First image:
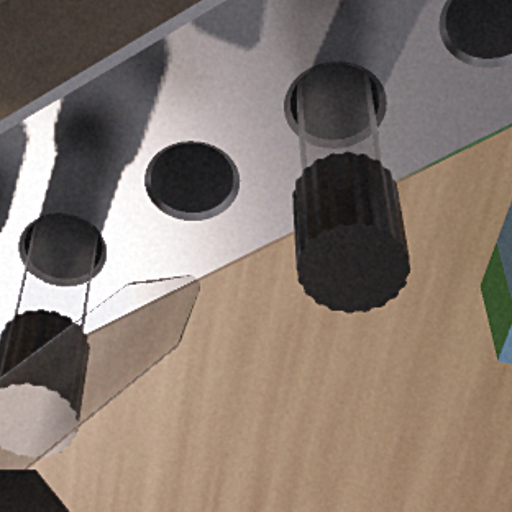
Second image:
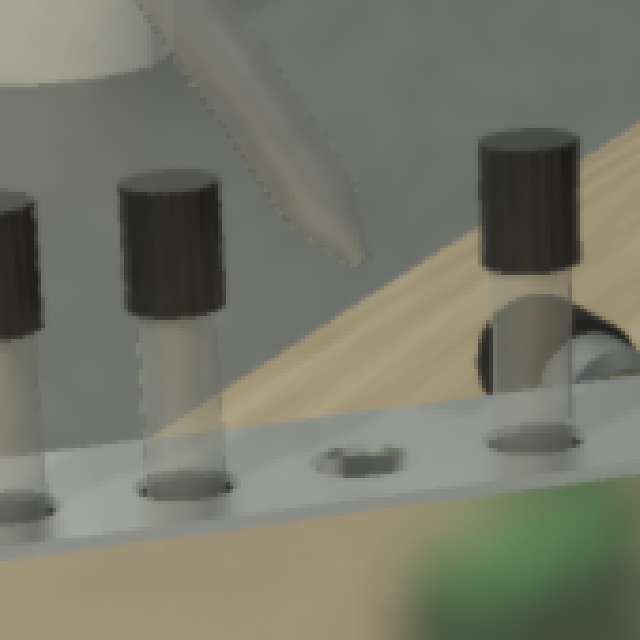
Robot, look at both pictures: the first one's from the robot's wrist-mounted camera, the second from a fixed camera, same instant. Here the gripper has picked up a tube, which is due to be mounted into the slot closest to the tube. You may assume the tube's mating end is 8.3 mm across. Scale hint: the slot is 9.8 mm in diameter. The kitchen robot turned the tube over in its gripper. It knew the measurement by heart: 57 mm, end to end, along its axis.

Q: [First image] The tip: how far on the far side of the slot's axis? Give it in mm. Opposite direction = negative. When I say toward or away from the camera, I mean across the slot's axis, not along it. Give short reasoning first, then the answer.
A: The first image: tip at (192, 283), slot at (191, 181)
The second image: tip at (362, 262), slot at (362, 461)
Let g be the gap along the axis, d the offset away from the first image's camera, and s the offset to the right in the first image
s ≈ 0.7 mm
In the first image it looks 10.8 mm out along the axis: 0.53 g + 0.85 d = 10.8
In the second image it looks 20.2 mm out along the axis: 0.96 g - 0.28 d - 0.1 s = 20.2
Solving: g = 21.0 mm, d = -0.4 mm
Answer: -0.4
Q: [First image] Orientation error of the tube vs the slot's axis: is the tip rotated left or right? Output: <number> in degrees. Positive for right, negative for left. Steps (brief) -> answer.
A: Tip at (192, 283)
20 mm back along its center line: (70, 378)
If it were straight, that would be at (185, 408)
The difference has a component of 117.9 px left
At about 10.56 px/mm, that's 117.9 / 10.56 = 11.2 mm
Its tail end leans asin(11.2 / 20) = 34° that way, so its tip points right
Answer: 34
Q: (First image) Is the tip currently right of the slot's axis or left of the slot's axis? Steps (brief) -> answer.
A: Tip at (192, 283), slot at (191, 181)
Gap along the axis ≈ 21.0 mm
Pushed straight in, it lands at (198, 178)
Its miss has a component of 6.1 px right
Scale that way ≈ 8.57 px/mm
Offset = 6.1 / 8.57 = 0.7 mm
Answer: right
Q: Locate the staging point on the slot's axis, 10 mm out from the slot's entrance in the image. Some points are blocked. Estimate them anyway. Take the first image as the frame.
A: (188, 228)
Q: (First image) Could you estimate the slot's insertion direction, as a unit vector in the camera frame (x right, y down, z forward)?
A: [0.16, -0.54, 0.83]
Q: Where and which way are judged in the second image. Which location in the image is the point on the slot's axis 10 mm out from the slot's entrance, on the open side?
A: (358, 368)
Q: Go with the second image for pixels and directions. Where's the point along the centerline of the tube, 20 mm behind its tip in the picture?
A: (251, 99)
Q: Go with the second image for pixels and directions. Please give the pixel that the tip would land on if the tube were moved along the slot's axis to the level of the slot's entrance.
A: (370, 460)
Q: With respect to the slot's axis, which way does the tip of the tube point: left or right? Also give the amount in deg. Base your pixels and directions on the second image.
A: 32 degrees right
